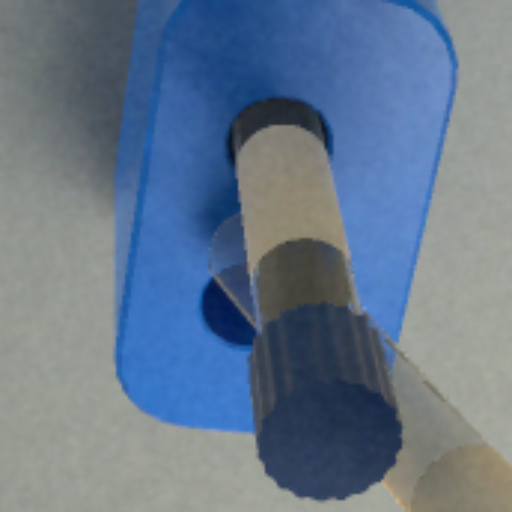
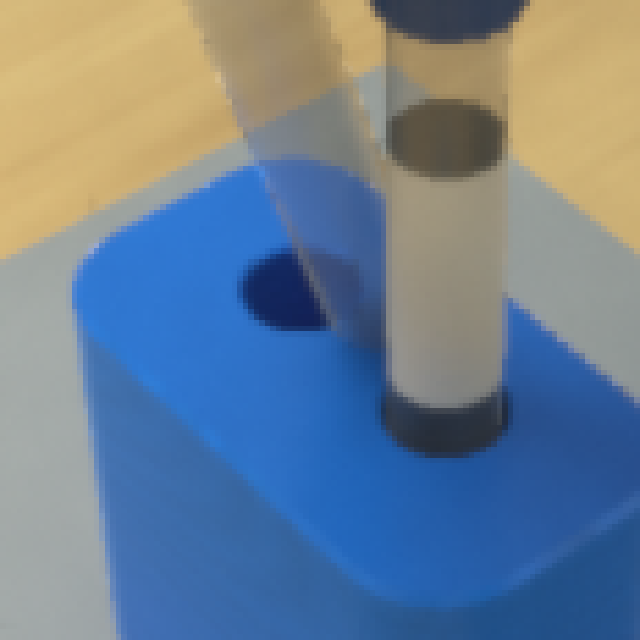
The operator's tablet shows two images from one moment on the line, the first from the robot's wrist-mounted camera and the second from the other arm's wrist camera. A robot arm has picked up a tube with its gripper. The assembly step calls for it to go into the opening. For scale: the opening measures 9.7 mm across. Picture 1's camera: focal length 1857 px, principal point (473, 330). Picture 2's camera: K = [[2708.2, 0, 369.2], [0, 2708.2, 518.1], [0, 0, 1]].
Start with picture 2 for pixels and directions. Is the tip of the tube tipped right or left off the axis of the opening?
Right

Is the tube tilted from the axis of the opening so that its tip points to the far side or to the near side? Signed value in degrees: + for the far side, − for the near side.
14

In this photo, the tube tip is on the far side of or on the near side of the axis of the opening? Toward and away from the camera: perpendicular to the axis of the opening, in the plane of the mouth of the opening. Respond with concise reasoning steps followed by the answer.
Picture 2: tip at (381, 306), opening at (302, 286)
Picture 1: tip at (246, 247), opening at (250, 306)
Let g be the gap along the axis, d the offset away from picture 2's camera, and s the offset to the right in picture 2
s ≈ 6.2 mm
In picture 2 it looks -1.8 mm out along the axis: 0.73 g + 0.68 d - 0.01 s = -1.8
In picture 1 it looks 0.3 mm across the axis (right is positive): -0.79 d - 0.62 s = 0.3
Solving: g = 2.5 mm, d = -5.2 mm
Final answer: Near side

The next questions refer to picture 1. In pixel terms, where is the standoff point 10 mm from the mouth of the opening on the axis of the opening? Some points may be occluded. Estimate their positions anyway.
(256, 359)

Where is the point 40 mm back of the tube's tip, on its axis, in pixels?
(433, 461)

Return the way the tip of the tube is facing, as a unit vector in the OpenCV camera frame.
[-0.47, -0.47, 0.75]

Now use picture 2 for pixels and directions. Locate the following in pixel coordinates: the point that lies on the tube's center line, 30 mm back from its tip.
(286, 79)

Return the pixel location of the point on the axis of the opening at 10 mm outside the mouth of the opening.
(298, 191)

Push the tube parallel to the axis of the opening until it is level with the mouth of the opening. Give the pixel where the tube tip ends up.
(382, 329)

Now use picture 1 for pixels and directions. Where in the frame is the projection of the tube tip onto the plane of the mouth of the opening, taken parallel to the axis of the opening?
(244, 235)

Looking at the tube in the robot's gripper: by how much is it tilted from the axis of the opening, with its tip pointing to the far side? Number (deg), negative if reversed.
-1
